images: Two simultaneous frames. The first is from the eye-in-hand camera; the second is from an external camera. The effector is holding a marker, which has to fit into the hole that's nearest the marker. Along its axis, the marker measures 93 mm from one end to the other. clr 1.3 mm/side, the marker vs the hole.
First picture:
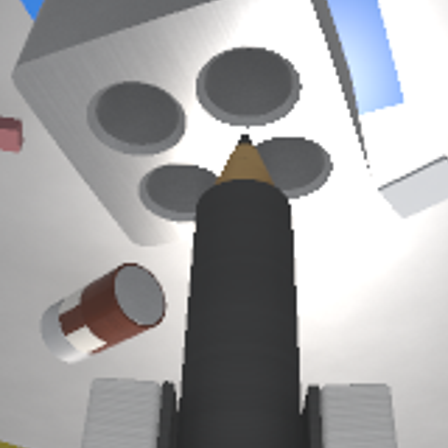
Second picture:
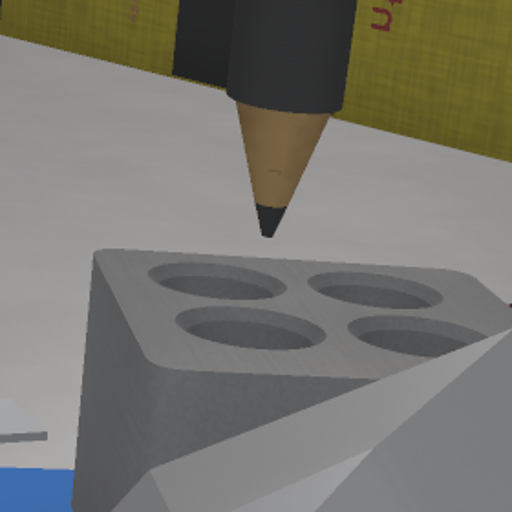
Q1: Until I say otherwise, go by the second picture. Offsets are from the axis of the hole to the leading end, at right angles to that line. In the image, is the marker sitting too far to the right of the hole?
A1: Yes
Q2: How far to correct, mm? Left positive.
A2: 0.9 mm
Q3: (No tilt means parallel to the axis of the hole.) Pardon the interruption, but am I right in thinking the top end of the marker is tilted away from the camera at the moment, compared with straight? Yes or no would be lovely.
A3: No
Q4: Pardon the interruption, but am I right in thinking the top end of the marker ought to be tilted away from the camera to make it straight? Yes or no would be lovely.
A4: Yes
